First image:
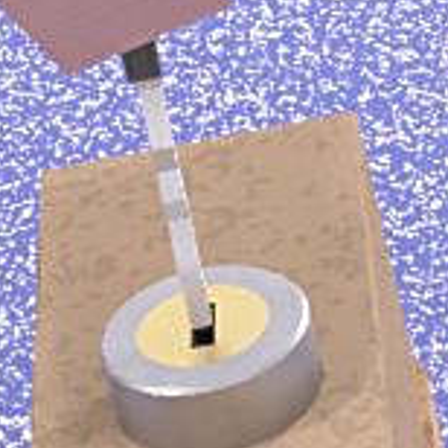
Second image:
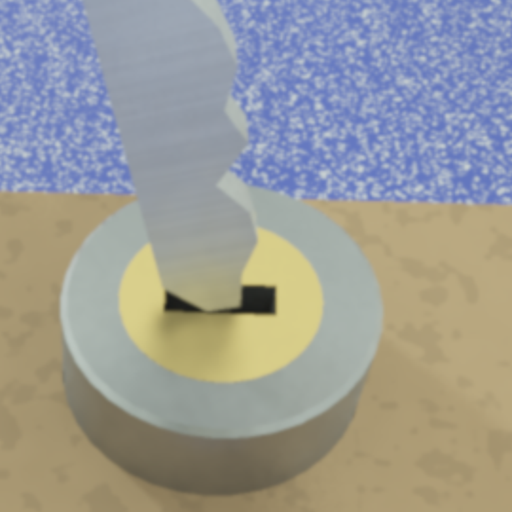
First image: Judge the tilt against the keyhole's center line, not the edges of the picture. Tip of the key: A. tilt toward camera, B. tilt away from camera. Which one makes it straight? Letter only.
B

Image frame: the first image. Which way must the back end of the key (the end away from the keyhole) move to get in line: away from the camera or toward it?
Toward it

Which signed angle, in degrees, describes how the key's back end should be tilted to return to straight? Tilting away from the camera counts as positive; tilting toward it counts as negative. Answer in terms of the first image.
-12.6°

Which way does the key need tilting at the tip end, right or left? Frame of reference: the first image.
Right

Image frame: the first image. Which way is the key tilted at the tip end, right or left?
Left

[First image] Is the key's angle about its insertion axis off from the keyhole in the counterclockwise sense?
Yes.

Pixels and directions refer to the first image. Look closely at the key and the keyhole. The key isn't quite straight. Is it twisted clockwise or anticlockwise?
anticlockwise
